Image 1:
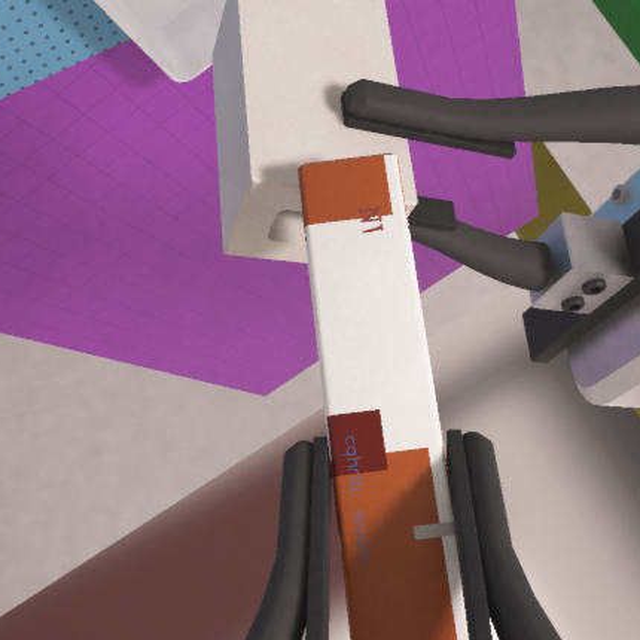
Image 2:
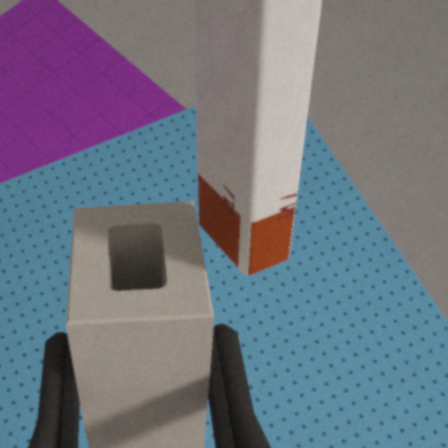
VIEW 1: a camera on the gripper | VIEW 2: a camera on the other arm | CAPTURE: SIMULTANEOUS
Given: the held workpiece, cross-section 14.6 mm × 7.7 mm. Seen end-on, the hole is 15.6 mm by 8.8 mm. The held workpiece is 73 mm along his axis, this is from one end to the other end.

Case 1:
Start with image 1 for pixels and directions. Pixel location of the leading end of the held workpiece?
x=347, y=170
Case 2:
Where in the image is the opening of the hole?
x=317, y=230
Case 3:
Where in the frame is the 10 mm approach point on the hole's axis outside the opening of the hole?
x=323, y=282
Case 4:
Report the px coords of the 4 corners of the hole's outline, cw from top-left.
x=279, y=208, x=370, y=221, x=352, y=250, x=265, y=240
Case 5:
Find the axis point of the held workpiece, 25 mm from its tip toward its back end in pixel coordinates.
x=368, y=325
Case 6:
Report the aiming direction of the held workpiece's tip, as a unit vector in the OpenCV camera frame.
[-0.12, -0.95, 0.29]
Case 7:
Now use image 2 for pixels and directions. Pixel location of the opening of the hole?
x=136, y=255
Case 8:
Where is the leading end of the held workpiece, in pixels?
x=241, y=243
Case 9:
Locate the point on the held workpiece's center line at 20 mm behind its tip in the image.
x=247, y=125
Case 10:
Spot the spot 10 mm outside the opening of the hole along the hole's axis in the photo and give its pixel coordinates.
x=133, y=201
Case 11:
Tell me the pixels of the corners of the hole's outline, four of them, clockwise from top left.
x=107, y=225, x=161, y=222, x=168, y=288, x=107, y=291
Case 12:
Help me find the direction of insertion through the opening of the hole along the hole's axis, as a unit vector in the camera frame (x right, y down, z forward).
[0.08, 0.69, 0.72]
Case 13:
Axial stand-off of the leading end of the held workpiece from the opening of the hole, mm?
1 mm
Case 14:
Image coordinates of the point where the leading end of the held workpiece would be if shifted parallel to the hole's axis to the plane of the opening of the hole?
x=241, y=246
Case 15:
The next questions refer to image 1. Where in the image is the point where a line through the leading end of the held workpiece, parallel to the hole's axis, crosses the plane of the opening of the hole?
x=347, y=167
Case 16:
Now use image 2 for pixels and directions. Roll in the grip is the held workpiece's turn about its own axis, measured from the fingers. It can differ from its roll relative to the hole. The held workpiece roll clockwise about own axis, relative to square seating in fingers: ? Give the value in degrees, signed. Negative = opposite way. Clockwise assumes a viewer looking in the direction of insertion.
1
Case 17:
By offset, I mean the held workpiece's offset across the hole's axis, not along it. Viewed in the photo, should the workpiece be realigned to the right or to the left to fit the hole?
Left
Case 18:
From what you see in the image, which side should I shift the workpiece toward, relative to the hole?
The left
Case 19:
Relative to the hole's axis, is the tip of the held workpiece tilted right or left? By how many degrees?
3° right
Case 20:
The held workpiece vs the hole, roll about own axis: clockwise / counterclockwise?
Counterclockwise
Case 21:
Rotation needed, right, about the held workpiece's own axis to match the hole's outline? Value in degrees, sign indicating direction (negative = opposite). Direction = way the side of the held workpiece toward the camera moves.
-23
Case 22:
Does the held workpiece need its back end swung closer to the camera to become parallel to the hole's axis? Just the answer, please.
No
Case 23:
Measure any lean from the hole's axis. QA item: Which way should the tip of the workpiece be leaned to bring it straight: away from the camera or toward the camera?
The tip should be leaned 2° toward the camera.
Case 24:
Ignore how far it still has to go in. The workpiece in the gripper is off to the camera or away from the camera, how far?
Away from the camera, 3 mm.
